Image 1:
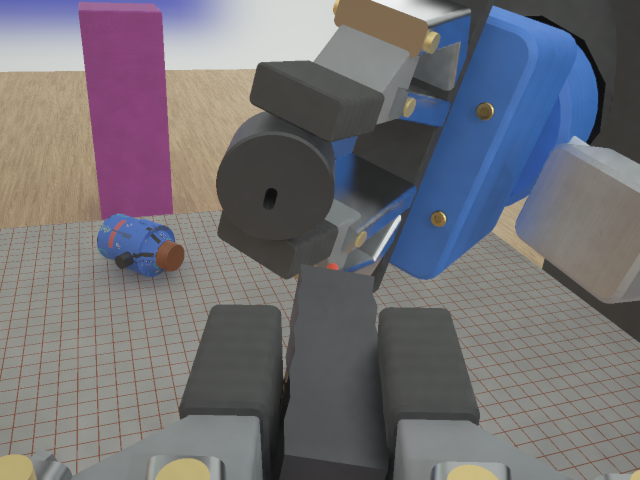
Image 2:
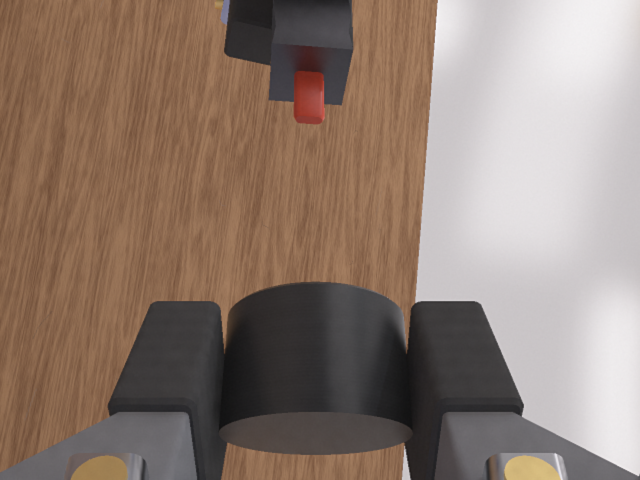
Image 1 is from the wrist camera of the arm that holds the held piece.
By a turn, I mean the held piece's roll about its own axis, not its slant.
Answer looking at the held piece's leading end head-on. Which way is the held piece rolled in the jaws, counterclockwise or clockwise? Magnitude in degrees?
counterclockwise, 10 degrees

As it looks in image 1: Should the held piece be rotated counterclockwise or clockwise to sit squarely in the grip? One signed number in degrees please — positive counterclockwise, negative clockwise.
10

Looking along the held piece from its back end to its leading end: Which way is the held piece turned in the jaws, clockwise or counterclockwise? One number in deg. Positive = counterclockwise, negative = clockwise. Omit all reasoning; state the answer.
-10

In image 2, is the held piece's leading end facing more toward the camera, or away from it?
toward
